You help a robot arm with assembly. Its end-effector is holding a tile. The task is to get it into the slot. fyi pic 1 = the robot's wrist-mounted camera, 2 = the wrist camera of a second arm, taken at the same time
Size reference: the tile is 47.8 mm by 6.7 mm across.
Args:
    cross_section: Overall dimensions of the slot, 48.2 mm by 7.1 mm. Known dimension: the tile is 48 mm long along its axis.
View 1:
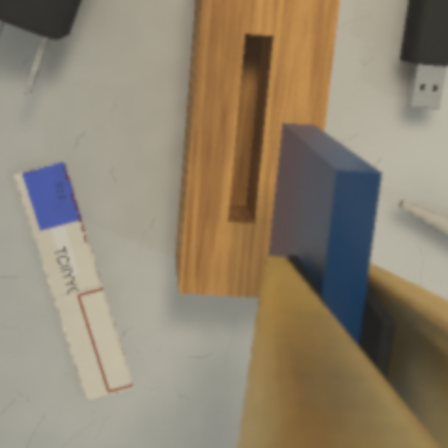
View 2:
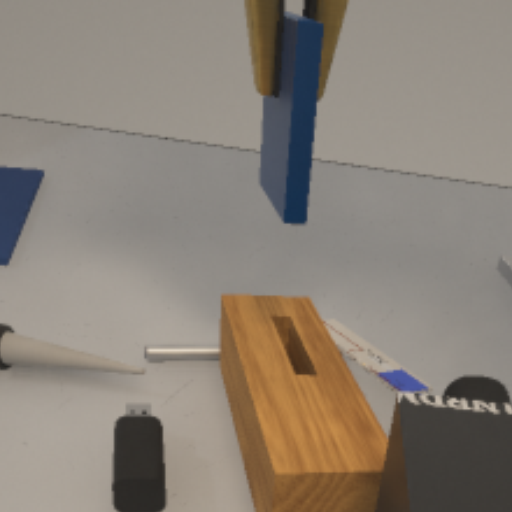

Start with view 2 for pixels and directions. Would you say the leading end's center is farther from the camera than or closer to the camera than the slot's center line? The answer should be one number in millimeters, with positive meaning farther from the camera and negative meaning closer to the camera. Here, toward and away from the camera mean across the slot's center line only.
+15
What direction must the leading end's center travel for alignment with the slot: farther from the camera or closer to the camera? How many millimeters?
15 mm closer
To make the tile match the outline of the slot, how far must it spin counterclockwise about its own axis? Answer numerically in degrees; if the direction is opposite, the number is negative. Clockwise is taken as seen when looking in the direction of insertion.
0
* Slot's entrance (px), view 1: (250, 131)
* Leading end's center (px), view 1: (285, 236)
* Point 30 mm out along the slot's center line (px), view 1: (267, 152)
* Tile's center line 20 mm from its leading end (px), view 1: (304, 267)
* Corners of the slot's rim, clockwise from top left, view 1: (245, 33), (273, 35), (254, 223), (227, 221)
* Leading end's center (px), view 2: (280, 202)
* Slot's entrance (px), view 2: (292, 343)
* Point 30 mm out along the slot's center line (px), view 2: (300, 250)
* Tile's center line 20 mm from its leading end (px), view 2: (285, 130)
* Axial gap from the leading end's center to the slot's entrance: 39 mm
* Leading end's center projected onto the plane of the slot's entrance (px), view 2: (272, 324)
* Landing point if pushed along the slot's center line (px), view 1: (259, 193)
